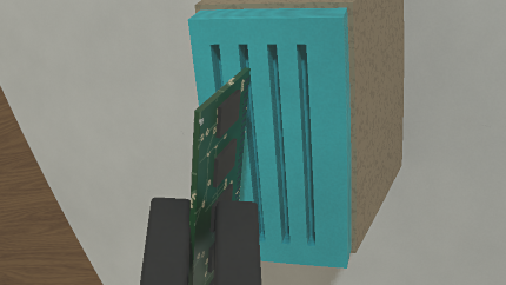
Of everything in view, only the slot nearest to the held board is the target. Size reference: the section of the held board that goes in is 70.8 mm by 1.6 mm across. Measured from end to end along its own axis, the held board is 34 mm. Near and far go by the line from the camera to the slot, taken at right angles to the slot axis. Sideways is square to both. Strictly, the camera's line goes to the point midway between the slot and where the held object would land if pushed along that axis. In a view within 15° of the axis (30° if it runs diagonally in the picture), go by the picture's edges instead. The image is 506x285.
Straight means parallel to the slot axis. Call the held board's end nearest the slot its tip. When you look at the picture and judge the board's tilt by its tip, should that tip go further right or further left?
The tip should go further left.
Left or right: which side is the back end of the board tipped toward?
Left
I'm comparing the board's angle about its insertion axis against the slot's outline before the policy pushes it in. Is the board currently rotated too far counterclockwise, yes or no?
No.
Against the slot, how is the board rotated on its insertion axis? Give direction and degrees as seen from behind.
Clockwise 9°
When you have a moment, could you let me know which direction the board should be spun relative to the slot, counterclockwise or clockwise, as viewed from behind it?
Counterclockwise
